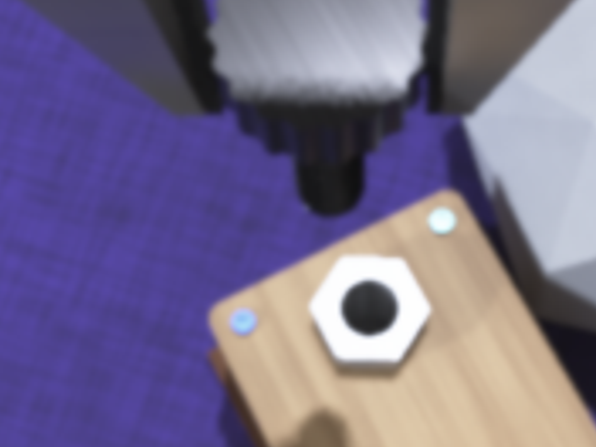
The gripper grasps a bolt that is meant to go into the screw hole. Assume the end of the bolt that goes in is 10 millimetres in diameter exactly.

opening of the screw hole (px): [369, 307]
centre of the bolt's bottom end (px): [330, 186]
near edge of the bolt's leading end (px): [333, 219]
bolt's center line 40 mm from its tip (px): [320, 57]
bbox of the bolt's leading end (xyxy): [296, 155, 365, 218]
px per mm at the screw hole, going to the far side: 5.4
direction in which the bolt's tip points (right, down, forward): [0.01, 0.34, 0.94]
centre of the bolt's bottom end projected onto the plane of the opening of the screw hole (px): [344, 307]
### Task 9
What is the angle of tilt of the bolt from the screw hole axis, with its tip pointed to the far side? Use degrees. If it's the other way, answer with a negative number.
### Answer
-1
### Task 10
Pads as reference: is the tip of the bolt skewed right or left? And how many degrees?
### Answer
left, 1°
